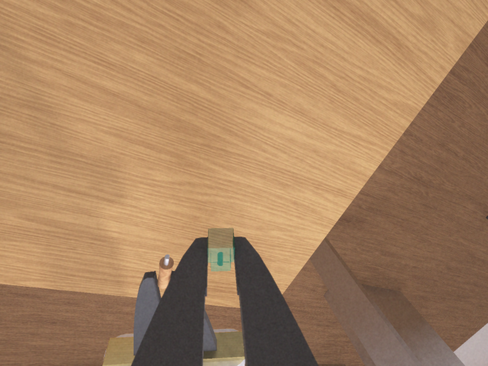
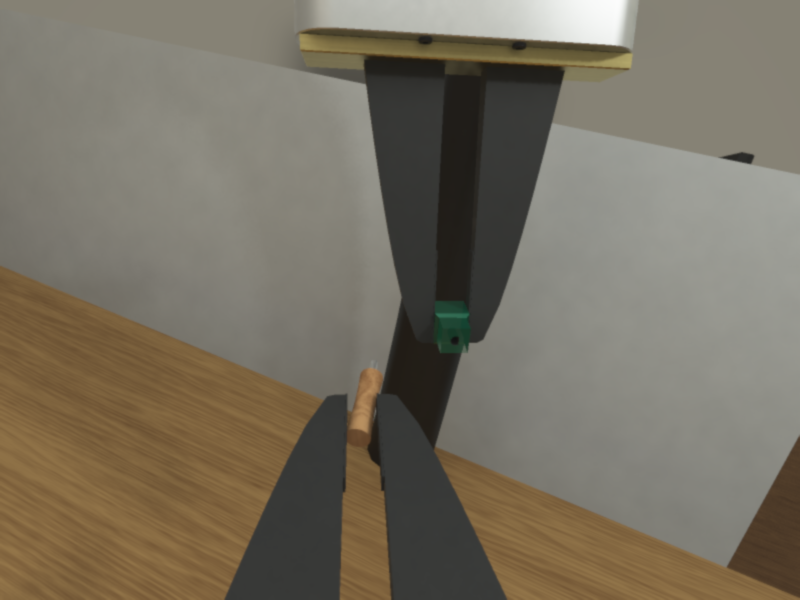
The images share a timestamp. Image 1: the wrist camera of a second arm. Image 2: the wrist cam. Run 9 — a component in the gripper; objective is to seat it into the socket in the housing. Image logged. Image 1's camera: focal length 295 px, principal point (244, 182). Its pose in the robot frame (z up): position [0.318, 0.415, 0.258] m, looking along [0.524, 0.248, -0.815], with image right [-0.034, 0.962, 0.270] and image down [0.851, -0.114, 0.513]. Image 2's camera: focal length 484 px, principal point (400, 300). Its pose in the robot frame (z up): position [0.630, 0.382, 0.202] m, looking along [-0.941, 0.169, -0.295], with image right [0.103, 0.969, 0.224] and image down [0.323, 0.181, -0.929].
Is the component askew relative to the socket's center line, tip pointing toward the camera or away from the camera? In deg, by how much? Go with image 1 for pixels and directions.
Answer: 10.9 degrees toward
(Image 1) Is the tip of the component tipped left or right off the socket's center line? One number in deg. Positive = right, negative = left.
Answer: +9.7
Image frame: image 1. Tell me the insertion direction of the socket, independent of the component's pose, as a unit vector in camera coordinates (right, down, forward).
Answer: [0.06, -0.79, -0.61]
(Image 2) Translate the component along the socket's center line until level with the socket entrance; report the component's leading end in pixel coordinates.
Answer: (374, 358)
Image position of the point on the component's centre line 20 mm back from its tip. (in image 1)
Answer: (165, 271)
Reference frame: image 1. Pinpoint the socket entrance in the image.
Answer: (220, 263)
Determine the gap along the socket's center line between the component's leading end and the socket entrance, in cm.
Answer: 0.3
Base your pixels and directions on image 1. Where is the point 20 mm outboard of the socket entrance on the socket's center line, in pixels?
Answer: (220, 282)
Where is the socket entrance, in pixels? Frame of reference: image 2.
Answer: (455, 341)
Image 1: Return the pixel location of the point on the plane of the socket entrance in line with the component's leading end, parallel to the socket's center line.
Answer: (167, 253)
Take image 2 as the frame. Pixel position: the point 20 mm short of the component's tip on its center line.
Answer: (366, 399)
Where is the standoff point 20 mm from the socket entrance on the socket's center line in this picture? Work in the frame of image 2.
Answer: (465, 368)
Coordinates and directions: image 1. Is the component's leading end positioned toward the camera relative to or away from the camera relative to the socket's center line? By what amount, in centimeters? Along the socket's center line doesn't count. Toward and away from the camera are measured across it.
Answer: 1.2 cm away
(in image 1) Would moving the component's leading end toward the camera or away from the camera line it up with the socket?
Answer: toward
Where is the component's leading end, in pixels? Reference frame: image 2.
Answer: (374, 363)
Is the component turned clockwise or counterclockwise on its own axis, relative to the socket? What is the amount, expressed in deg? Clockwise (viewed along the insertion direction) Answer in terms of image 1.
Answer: Hard to tell from this view: somewhere between 14.0 degrees clockwise and 17.0 degrees counterclockwise. A closer look or another angle would help.
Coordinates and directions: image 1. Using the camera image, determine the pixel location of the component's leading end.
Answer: (167, 256)
